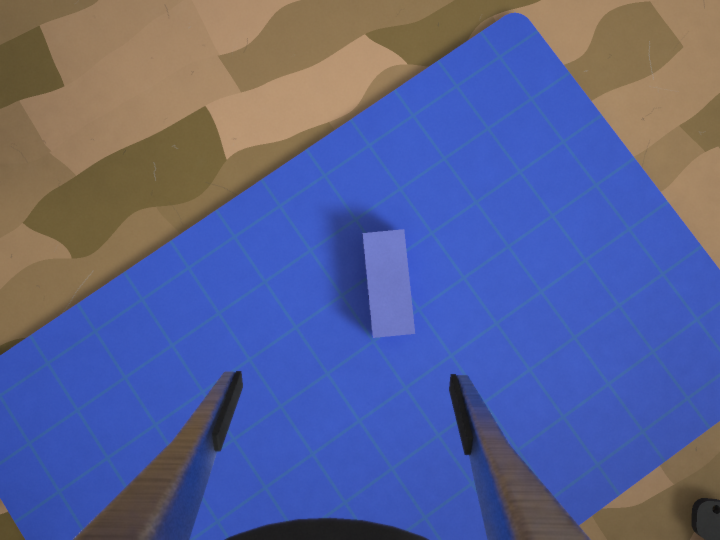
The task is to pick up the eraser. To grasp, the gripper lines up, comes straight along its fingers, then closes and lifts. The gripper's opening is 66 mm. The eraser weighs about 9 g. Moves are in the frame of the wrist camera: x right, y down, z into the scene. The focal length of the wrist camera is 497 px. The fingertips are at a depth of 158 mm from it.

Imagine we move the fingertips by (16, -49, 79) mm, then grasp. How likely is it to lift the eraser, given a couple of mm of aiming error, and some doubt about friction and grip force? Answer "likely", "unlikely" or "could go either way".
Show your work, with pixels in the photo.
Open fingertips: (315, 239) and (454, 241)
Their height above the table: 14 mm
Way in: clear.
Between the pads: nothing. They close 1 mm short of it.
Answer: unlikely

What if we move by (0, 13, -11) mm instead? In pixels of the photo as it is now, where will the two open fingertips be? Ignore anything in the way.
(233, 429) and (456, 432)

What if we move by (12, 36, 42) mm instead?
(295, 444) and (459, 446)

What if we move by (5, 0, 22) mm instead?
(271, 365) and (453, 367)

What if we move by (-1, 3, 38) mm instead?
(263, 365) and (430, 367)

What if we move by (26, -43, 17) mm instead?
(328, 244) and (514, 247)

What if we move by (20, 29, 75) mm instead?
(323, 406) and (463, 408)

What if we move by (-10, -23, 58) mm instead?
(251, 296) and (403, 298)
